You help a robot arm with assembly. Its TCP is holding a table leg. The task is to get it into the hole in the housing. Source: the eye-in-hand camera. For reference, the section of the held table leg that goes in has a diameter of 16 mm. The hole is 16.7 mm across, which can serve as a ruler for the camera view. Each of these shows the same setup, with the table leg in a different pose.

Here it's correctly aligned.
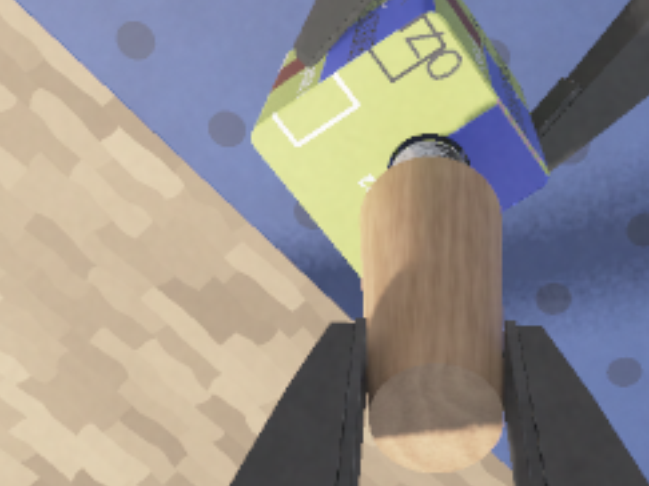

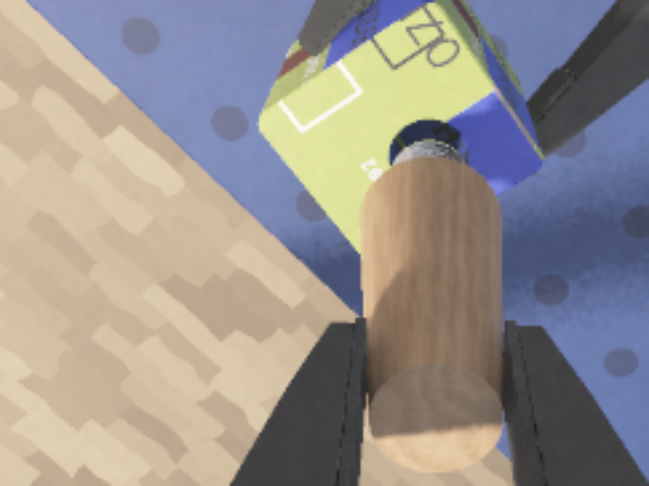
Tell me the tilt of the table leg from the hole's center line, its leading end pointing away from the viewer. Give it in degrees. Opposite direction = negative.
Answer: 0
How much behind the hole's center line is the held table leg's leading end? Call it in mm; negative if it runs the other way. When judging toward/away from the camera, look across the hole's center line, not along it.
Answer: -0.2
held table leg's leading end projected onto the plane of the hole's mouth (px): [428, 155]

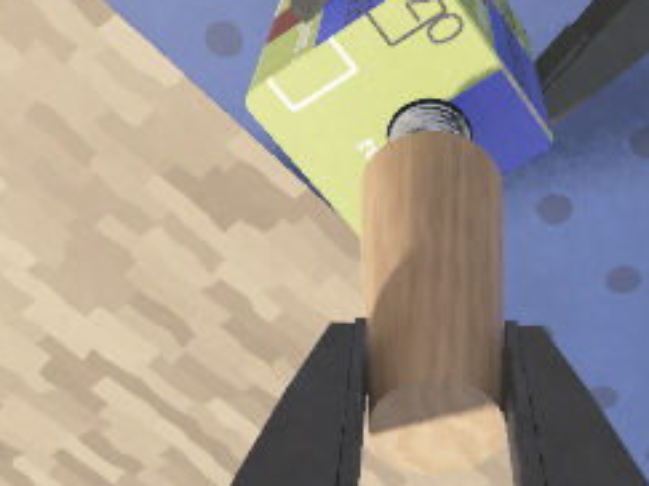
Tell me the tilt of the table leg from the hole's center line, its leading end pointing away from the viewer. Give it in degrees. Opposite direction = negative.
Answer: 0
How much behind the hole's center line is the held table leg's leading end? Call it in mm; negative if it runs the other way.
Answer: 0.1
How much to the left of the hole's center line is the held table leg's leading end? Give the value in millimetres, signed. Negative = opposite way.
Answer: 0.0
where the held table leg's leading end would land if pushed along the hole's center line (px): [429, 137]

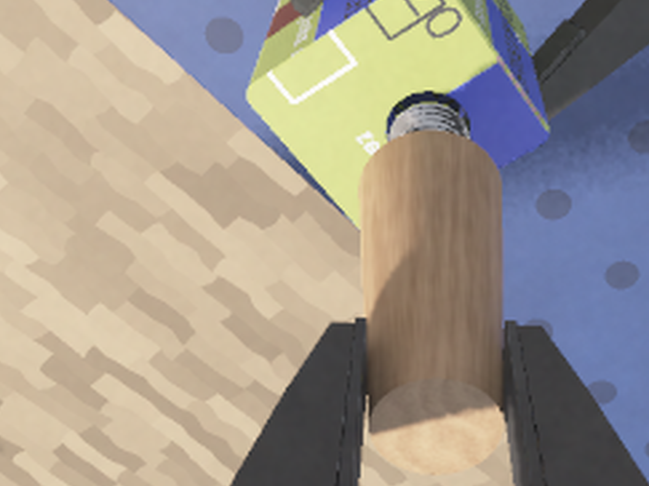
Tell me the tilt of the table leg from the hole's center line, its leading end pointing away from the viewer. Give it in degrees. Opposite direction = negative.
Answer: 0
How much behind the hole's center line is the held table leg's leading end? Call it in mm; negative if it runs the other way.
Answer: 0.1
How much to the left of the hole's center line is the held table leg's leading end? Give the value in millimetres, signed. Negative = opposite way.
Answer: -0.2
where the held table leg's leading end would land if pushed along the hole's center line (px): [428, 130]

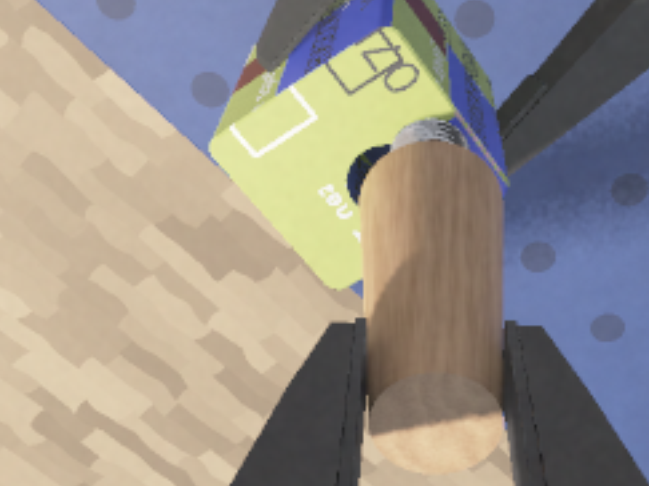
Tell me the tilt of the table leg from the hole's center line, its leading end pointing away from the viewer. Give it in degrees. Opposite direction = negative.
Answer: 0
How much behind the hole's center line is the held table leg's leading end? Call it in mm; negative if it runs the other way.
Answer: -6.8
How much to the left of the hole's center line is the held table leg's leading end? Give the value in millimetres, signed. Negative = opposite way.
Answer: -8.0
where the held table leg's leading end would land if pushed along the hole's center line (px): [429, 152]

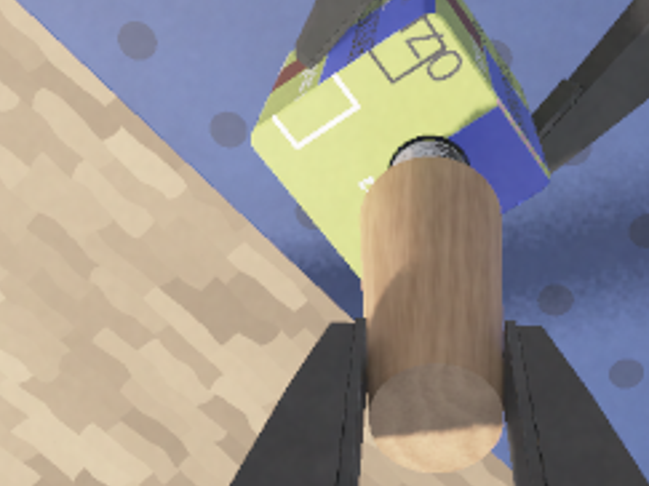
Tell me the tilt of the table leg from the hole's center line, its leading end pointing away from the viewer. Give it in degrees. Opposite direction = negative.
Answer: 0
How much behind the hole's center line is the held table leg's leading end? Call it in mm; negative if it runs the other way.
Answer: 0.0
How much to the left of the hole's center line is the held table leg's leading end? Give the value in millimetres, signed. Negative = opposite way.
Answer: 0.0
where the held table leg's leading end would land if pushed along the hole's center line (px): [429, 174]
